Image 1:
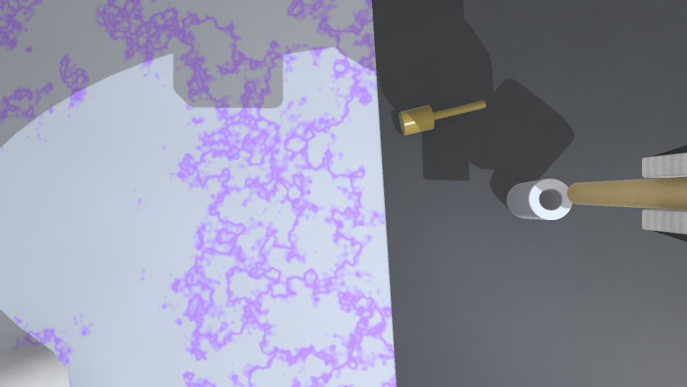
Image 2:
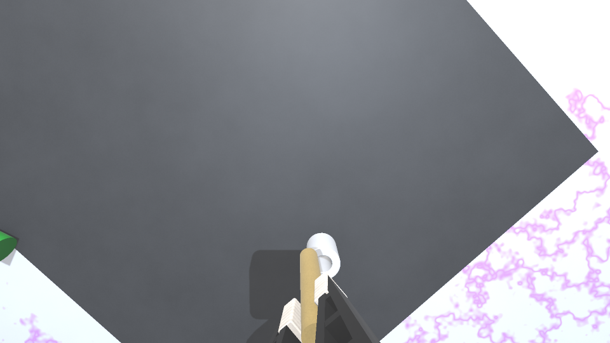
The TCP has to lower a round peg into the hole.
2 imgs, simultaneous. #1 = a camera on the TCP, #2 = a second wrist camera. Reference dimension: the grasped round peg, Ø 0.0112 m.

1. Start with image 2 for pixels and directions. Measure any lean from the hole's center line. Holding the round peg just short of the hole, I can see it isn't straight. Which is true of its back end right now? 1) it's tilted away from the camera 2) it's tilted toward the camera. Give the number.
2
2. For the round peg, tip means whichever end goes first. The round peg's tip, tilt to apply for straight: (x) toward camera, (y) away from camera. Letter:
x
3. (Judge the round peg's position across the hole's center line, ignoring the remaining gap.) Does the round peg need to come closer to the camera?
No.
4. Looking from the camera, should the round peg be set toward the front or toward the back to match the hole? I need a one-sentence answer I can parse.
It should be set toward the back.
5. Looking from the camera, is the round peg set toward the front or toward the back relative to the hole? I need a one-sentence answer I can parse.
It is set toward the front.
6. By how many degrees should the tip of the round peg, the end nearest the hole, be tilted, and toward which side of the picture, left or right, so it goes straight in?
2° to the right
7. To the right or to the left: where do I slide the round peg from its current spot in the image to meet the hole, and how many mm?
To the right, 9.1 mm
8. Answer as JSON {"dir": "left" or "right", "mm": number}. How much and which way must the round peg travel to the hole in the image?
{"dir": "right", "mm": 9.1}
